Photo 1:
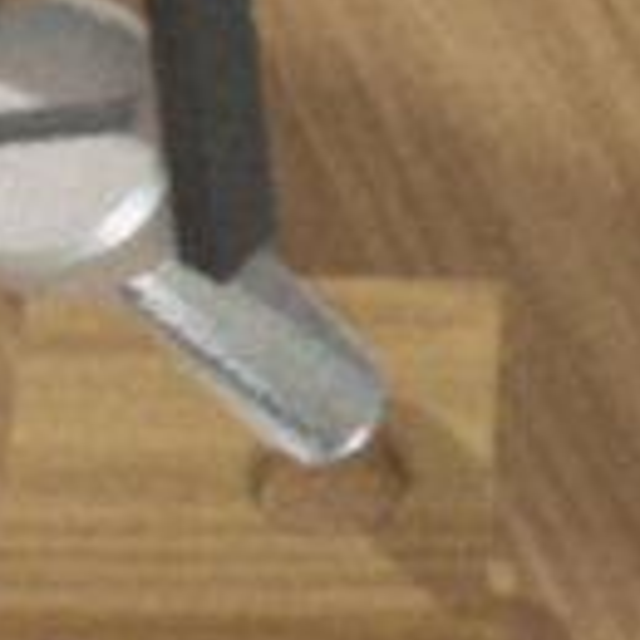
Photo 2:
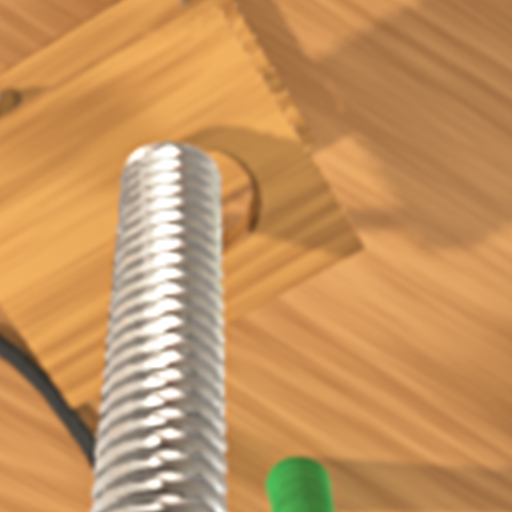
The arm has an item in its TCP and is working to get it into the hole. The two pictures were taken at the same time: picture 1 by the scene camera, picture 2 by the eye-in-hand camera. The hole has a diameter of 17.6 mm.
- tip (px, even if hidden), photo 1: (320, 400)
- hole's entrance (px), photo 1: (328, 470)
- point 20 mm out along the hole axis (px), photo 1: (318, 370)
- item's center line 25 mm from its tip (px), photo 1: (256, 337)
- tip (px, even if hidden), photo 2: (171, 177)
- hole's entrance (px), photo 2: (201, 203)
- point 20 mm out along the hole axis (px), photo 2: (204, 249)
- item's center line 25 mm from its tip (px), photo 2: (166, 293)
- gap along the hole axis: 3.7 mm
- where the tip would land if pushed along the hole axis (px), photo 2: (171, 170)
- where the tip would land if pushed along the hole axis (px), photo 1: (322, 419)

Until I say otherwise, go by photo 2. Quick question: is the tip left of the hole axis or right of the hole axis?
left

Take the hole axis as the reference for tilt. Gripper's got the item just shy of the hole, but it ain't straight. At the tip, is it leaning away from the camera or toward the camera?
Toward

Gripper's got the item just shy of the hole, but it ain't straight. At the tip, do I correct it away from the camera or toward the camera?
Away

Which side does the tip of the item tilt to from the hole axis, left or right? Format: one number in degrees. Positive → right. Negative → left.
2

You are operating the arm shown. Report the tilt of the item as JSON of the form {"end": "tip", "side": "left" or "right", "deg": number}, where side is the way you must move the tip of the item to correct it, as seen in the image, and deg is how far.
{"end": "tip", "side": "left", "deg": 2}

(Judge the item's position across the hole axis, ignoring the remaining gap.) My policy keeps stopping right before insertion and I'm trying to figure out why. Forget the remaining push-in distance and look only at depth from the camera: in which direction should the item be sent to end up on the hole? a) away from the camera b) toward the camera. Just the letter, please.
a

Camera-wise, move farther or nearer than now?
Farther

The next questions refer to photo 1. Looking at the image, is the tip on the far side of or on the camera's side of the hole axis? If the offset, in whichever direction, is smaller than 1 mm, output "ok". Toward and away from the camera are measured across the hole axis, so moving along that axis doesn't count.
far side

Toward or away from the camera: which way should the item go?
Toward the camera
